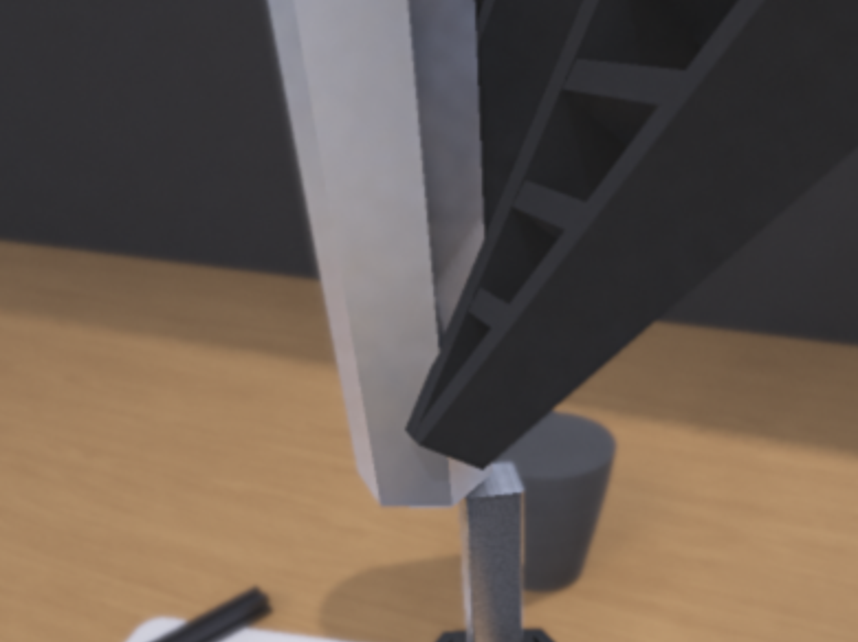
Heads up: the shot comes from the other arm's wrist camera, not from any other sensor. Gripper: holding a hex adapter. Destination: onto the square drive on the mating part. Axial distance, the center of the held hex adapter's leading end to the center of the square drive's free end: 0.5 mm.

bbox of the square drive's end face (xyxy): [455, 461, 524, 499]

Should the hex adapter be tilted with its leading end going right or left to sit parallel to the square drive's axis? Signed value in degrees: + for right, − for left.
-1
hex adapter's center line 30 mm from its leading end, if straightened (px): (394, 146)
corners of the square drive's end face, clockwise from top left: (455, 468), (512, 461), (524, 491), (464, 499)
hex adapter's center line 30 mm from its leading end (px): (387, 150)
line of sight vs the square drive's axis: 59°
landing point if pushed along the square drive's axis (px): (425, 477)

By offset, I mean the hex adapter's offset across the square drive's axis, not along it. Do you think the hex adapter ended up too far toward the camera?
No
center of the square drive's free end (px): (488, 479)

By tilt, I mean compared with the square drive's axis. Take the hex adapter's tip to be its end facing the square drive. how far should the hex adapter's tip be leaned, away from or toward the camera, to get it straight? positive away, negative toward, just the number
-3°
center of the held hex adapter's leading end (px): (425, 474)

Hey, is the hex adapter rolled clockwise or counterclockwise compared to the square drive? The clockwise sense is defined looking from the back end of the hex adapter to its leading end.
counterclockwise
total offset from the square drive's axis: 7 mm
